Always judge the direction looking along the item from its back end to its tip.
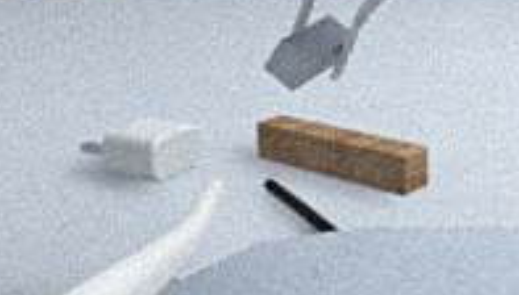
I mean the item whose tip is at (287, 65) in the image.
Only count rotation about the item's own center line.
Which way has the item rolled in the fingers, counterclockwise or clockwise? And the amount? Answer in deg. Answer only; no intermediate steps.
Counterclockwise, 11°

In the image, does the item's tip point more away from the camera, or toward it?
Toward

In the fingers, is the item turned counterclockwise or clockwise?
Counterclockwise
